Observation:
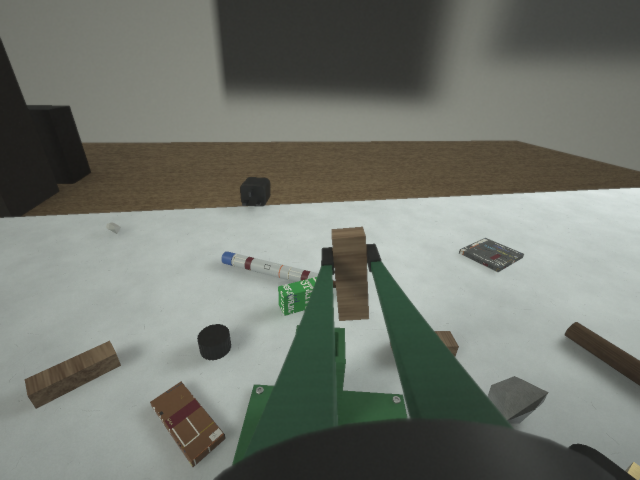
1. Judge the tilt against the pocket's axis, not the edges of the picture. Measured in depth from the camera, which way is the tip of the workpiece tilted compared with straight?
Toward the camera
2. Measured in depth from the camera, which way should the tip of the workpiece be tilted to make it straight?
Away from the camera
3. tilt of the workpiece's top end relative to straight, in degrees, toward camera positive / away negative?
-4.5°
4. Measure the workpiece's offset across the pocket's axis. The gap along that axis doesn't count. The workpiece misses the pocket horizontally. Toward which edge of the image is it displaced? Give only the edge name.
right
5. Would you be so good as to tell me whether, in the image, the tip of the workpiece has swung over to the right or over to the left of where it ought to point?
It has swung 8.1° over to the right.
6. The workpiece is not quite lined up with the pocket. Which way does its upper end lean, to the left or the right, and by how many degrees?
To the left, 8.1°
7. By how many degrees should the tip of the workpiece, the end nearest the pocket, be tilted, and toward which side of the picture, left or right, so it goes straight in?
8.1° to the left
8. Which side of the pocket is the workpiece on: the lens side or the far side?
the far side
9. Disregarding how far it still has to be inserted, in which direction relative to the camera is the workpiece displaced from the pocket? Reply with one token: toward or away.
away
